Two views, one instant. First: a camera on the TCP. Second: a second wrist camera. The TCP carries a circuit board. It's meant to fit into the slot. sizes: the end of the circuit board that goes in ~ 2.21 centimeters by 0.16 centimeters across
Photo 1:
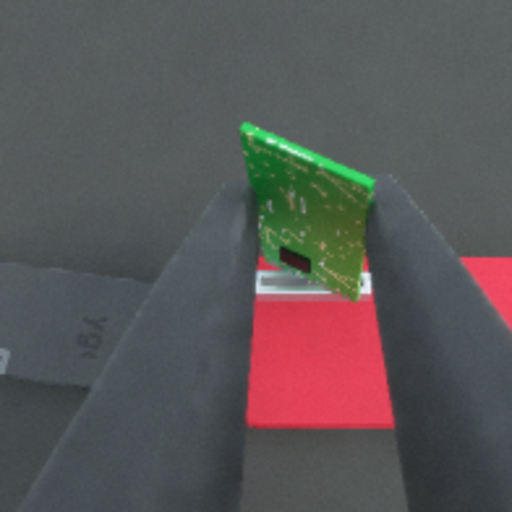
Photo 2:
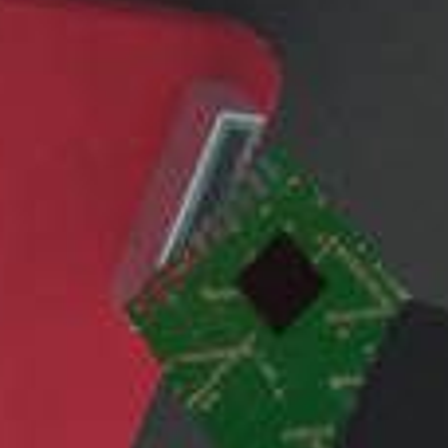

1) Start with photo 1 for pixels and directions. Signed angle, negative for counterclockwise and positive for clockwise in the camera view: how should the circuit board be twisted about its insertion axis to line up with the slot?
-25.0°
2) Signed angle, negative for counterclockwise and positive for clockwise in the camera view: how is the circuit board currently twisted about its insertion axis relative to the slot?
25.0°
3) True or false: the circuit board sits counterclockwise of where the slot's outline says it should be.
False.
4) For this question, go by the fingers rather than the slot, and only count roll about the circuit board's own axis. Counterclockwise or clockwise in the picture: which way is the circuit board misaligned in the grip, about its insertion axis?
clockwise
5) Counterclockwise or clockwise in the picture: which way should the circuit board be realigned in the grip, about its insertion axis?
counterclockwise
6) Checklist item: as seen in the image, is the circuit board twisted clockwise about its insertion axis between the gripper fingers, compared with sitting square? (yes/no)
Yes
